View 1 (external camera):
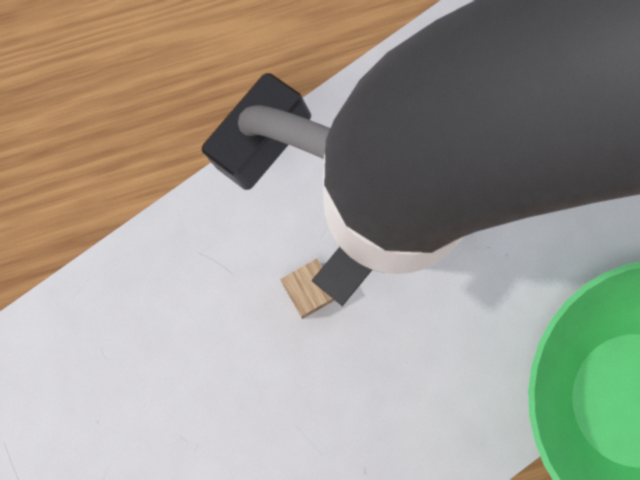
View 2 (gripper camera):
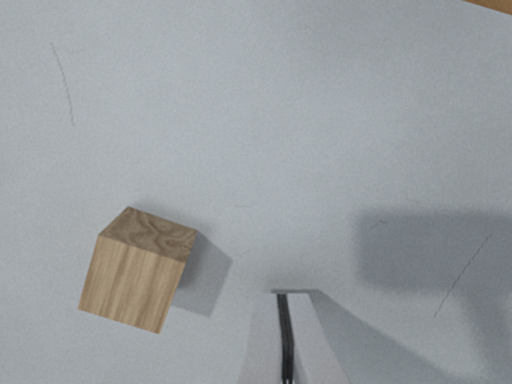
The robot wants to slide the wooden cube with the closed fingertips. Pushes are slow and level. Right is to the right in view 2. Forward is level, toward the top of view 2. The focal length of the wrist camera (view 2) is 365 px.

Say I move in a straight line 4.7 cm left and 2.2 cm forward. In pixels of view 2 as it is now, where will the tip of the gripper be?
[139, 253]

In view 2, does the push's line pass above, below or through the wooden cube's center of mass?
Above it

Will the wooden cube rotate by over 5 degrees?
Yes

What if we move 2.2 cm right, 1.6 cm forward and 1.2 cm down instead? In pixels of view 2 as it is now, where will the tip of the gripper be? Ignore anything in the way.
[338, 254]

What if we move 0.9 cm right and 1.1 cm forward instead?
[308, 283]

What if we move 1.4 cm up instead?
[284, 337]
